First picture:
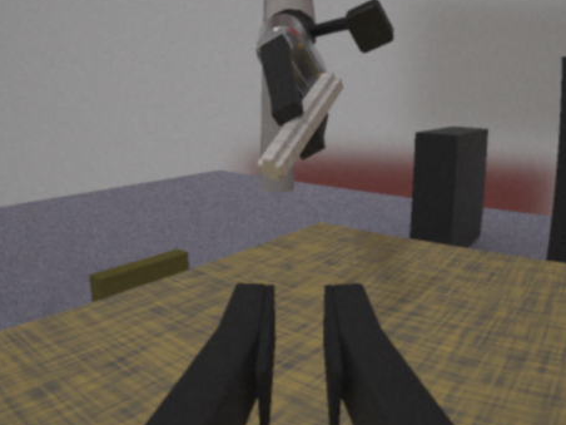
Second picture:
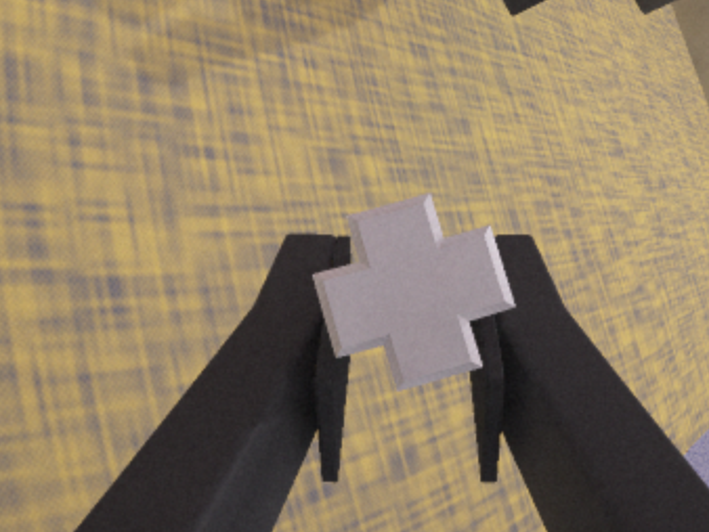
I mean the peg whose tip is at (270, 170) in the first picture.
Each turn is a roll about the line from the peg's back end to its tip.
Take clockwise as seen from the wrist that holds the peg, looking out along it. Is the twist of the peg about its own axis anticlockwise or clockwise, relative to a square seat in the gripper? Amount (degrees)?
anticlockwise, 16 degrees
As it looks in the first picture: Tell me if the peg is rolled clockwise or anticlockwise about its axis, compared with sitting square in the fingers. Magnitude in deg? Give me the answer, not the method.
clockwise, 16 degrees
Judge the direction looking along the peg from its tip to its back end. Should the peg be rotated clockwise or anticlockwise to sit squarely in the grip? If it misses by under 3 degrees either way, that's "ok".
anticlockwise
